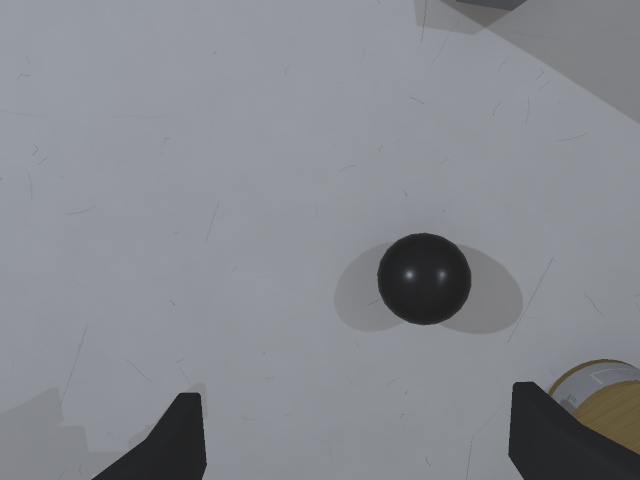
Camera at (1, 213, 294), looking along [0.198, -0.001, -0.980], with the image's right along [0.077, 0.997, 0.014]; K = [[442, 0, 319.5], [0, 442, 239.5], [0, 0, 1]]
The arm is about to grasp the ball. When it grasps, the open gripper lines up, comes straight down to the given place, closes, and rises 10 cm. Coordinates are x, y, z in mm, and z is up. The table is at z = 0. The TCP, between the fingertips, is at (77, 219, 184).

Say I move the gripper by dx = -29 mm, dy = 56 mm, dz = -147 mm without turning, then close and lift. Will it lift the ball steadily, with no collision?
No.
